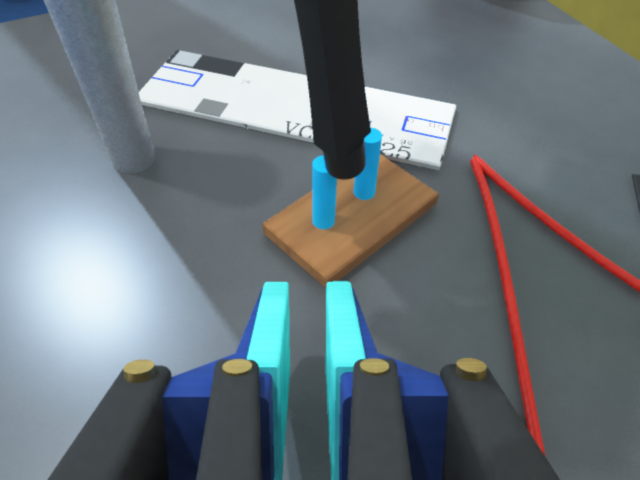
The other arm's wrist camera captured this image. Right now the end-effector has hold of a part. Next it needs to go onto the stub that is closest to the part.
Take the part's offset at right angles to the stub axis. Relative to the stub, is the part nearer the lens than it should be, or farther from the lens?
Nearer
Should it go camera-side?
No.
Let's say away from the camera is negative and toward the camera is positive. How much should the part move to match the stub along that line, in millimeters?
-1 mm
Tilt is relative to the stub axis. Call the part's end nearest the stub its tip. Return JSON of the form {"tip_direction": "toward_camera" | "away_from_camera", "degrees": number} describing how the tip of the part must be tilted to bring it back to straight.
{"tip_direction": "toward_camera", "degrees": 12}
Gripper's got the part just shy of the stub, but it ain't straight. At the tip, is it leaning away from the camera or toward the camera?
Away
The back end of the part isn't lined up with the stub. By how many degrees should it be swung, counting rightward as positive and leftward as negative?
+6°
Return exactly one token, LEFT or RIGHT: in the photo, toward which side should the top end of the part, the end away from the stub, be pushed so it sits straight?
RIGHT
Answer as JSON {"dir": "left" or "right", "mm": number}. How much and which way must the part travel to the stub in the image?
{"dir": "left", "mm": 6}
